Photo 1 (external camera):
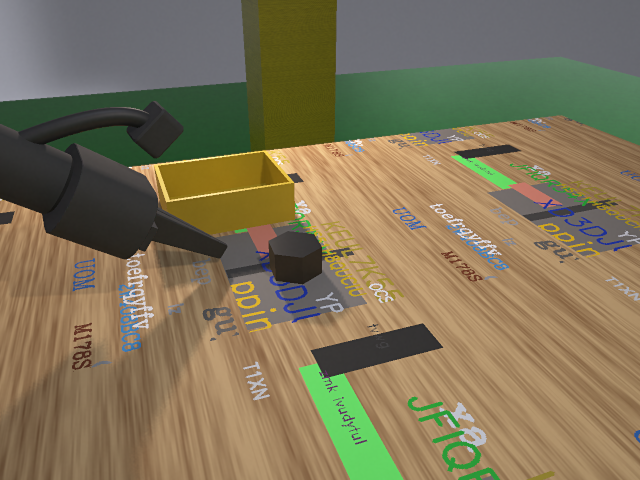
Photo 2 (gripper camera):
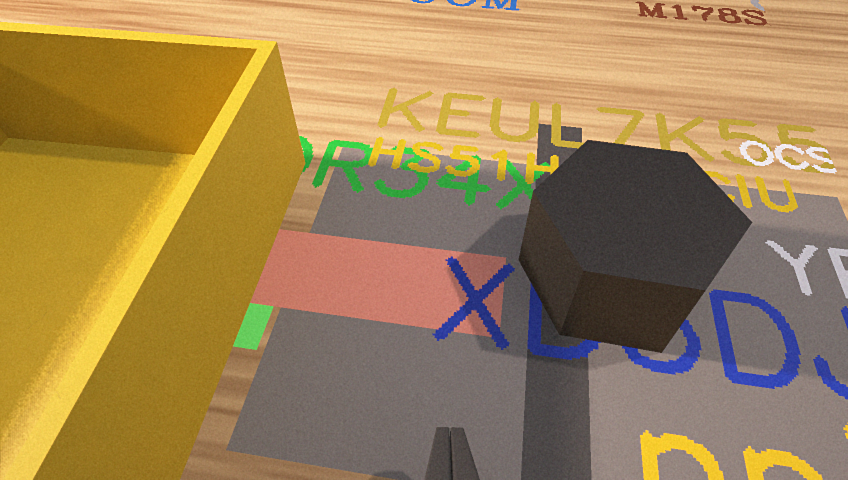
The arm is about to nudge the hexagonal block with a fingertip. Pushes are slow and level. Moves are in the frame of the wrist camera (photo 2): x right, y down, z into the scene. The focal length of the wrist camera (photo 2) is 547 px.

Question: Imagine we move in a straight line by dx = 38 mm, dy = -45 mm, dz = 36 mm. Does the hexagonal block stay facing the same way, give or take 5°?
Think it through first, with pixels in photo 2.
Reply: The push goes from (449, 456) to (586, 231).
In photo 2, it goes mostly up.
The center of mass is at (623, 243). Projected to the push's height, it's at (620, 250).
The push's line passes left of the center of mass.
Pushing up, left of the center of mass, turns it clockwise.
Answer: No.

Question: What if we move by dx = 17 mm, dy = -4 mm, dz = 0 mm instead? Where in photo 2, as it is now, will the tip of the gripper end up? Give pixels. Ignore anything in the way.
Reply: (533, 434)

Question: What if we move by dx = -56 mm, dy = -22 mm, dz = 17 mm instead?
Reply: (202, 331)

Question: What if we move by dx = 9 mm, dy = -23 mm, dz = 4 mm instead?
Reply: (492, 339)
